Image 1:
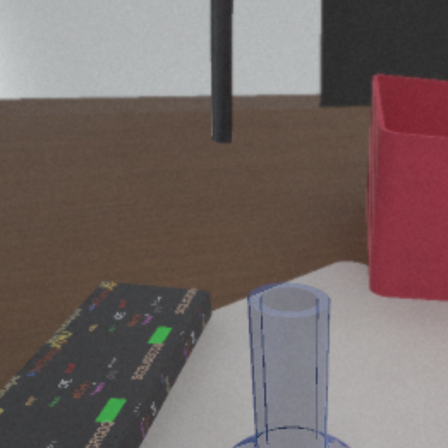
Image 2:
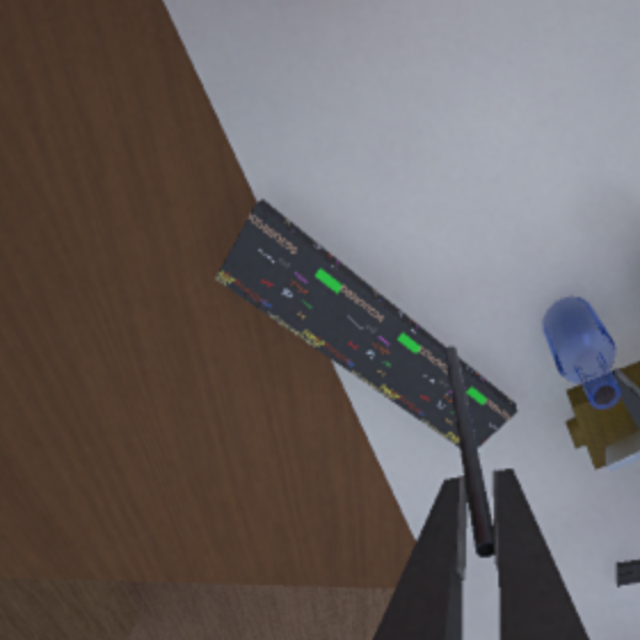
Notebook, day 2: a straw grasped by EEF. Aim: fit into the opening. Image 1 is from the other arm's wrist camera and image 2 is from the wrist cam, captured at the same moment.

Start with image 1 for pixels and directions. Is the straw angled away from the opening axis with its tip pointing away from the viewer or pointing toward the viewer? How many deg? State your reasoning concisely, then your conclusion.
If it were straight, the straw would be seen about 77° from end-on
It's seen about 75° from end-on
Its tail end leans 77 - 75 = 2° toward the viewer, so its tip points away from the viewer
=> Away, 2°
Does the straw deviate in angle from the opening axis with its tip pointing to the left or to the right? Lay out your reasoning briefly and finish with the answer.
Tip at [221, 140]
20 mm back along its center line: [221, 45]
If it were straight, that would be at [215, 44]
The difference has a component of 6.6 px to the right
At about 4.61 px/mm, that's 6.6 / 4.61 = 1.4 mm
Its tail end leans asin(1.4 / 20) = 4° that way, so its tip points to the left
=> Left
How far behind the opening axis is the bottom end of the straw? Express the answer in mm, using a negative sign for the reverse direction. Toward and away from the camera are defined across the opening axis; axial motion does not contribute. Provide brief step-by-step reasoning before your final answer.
Image 1: tip at [221, 140], opening at [289, 299]
Image 2: tip at [451, 351], opening at [604, 395]
Let g be the gap along the axis, d the offset away from image 1's camera, and s the offset to the right in image 1
s ≈ -11.8 mm
In image 1 it looks 37.2 mm out along the axis: 0.91 g + 0.41 d + 0.02 s = 37.2
In image 2 it looks -42.4 mm out along the axis: 0.56 g - 0.73 d - 0.39 s = -42.4
Solving: g = 9.0 mm, d = 71.3 mm
=> 71.3
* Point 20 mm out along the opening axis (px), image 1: [287, 178]
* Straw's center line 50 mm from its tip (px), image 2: [462, 415]
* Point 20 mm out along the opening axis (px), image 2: [616, 419]
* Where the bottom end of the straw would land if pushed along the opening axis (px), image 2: [451, 342]
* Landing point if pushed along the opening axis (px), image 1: [224, 179]
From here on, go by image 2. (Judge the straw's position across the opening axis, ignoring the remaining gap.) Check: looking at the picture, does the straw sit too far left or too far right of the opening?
Too far left
